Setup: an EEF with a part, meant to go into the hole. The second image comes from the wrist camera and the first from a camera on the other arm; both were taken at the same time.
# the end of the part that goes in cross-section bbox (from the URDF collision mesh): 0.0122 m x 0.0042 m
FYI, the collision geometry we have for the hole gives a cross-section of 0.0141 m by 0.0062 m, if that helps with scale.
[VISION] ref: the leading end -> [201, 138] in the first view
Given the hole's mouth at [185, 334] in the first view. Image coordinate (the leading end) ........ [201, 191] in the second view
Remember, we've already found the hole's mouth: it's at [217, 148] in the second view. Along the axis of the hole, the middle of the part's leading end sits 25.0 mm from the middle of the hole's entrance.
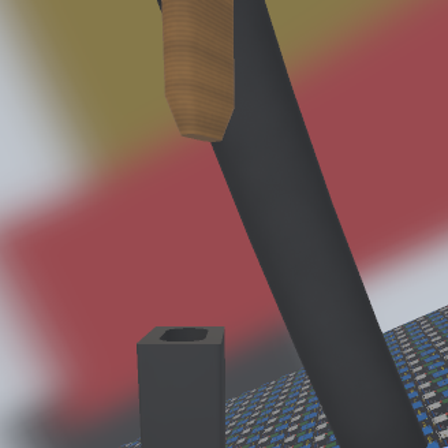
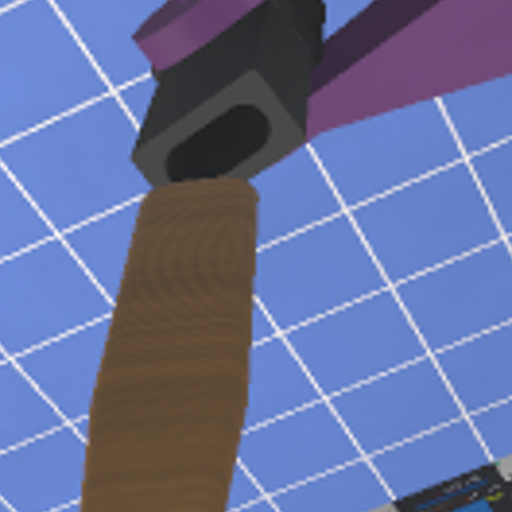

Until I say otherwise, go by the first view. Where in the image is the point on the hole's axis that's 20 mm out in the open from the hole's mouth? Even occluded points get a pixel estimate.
[181, 182]

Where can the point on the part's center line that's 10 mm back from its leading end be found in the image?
[200, 47]

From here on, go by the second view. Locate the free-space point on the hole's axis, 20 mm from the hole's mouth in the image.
[204, 207]

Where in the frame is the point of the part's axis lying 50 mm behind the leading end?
[169, 402]

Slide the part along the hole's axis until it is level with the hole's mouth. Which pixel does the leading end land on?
[218, 117]

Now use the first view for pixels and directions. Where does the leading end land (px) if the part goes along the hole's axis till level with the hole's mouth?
[204, 336]

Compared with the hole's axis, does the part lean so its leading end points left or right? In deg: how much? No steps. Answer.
0°

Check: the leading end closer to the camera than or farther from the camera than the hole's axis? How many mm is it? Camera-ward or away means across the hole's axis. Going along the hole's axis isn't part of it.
closer, 2.5 mm

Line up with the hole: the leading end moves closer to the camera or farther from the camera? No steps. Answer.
farther

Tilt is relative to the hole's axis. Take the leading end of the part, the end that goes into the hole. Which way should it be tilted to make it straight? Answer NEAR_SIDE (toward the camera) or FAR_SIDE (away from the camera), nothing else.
NEAR_SIDE

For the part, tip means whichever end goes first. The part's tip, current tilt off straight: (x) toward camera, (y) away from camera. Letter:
y

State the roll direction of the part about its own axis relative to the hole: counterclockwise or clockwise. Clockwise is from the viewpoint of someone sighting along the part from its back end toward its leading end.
clockwise

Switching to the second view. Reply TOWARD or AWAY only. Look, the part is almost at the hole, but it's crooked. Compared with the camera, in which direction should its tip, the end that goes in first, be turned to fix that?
TOWARD

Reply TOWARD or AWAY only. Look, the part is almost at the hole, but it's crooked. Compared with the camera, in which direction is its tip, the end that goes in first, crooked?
AWAY
